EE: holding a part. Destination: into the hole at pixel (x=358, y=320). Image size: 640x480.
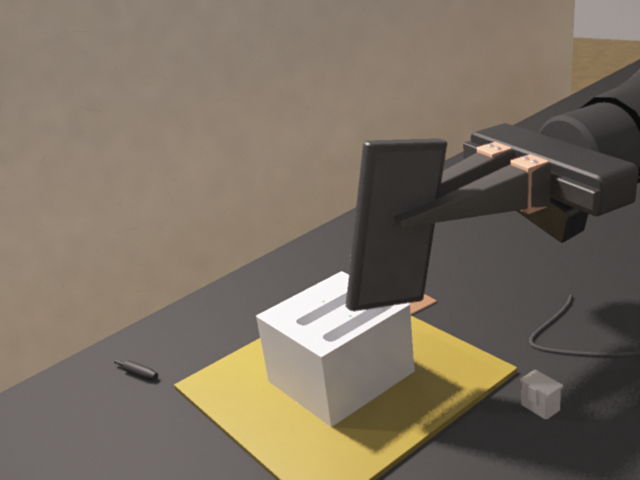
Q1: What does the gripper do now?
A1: Tilt the part's rear end 11.4 degrees left and 6.1 degrees to the near side, pivoting on its leading end. Roll it 12.7 degrees counterclockwise, as seen from its rear end. Shift the part 18.6 mm left and 0.6 mm to the near side. Then push it straight in.
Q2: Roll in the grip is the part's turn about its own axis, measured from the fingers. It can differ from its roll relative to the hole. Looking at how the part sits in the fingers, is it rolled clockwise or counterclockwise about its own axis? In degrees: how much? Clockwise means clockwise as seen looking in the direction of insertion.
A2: 0.0 degrees
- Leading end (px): (385, 303)
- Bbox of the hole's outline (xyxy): [323, 301, 392, 341]
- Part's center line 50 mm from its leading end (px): (394, 233)
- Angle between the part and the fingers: 77.0 degrees
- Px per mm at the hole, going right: 1.5
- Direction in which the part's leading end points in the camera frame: [-0.09, 0.93, 0.35]
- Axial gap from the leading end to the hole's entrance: 11.1 mm
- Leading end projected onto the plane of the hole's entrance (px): (386, 317)
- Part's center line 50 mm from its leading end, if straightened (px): (379, 236)
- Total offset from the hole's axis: 18.6 mm
